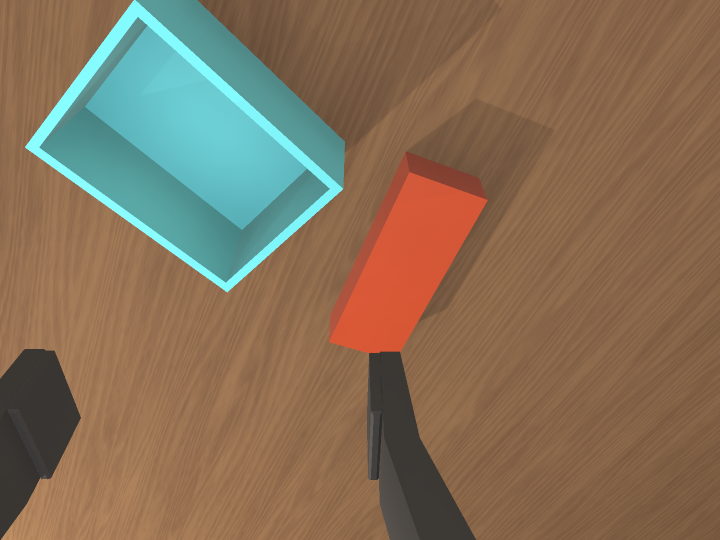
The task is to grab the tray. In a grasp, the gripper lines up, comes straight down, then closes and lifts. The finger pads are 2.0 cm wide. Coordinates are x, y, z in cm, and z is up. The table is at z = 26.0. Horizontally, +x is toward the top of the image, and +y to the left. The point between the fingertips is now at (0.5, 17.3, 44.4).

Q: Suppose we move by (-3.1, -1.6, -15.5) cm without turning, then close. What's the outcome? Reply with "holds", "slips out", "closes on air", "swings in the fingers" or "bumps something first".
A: holds

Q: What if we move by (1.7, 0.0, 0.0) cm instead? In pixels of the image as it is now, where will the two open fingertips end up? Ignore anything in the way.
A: (42, 320) and (368, 322)

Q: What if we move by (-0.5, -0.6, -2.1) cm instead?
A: (137, 333) and (392, 335)

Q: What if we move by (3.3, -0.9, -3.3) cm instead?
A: (128, 169) and (408, 172)

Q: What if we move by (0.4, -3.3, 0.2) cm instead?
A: (222, 376) and (529, 378)

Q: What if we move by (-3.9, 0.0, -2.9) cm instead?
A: (149, 404) and (364, 406)

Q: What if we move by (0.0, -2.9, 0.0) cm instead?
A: (211, 383) and (508, 385)

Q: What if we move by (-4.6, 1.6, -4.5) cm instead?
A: (119, 382) and (314, 383)
